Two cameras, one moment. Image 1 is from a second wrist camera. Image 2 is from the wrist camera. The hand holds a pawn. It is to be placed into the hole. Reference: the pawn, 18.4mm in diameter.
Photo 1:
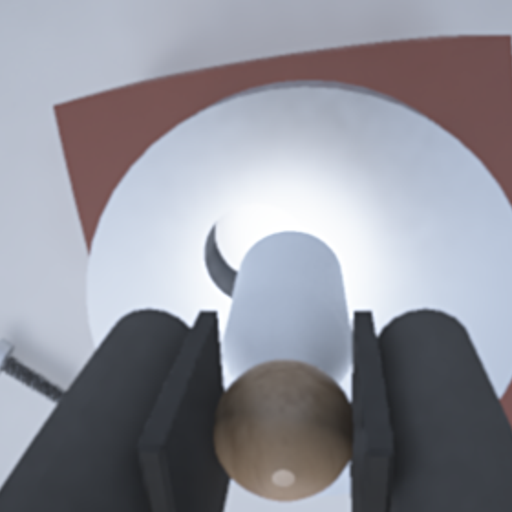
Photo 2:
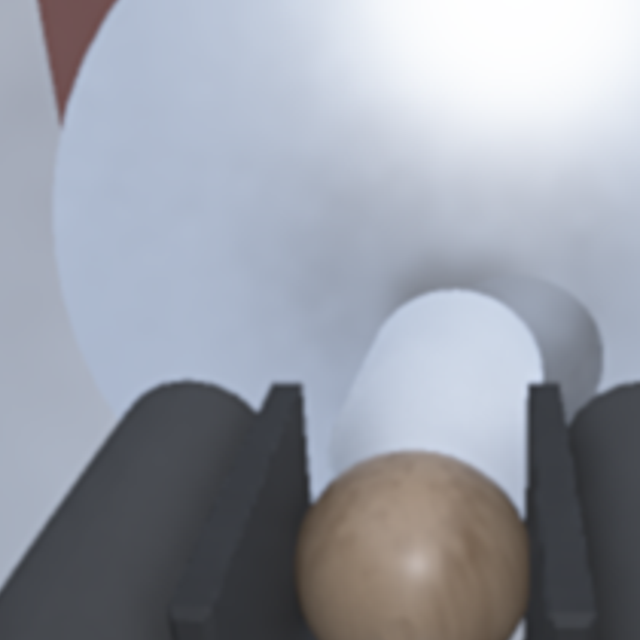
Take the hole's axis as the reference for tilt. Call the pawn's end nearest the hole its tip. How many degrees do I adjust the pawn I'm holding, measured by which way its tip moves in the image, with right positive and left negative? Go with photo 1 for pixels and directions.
2°
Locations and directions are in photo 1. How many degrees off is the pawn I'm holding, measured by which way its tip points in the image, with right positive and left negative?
-2°
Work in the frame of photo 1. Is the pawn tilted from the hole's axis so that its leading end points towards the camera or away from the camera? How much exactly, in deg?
towards, 2 degrees
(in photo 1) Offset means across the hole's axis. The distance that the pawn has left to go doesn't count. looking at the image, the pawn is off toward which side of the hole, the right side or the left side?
the right side
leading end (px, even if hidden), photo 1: x=290, y=278
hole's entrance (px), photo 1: x=257, y=256
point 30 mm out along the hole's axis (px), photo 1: x=238, y=328
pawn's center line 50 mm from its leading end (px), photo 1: x=283, y=472
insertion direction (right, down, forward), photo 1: [-0.01, -0.40, 0.92]
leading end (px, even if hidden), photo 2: x=455, y=373
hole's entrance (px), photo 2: x=515, y=361
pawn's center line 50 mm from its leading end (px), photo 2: x=401, y=624
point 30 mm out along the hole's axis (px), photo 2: x=519, y=480
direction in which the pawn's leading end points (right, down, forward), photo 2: [0.04, -0.31, 0.95]
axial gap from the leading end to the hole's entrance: 7.5 mm
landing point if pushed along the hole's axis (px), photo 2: x=458, y=349
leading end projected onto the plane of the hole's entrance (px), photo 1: x=292, y=263
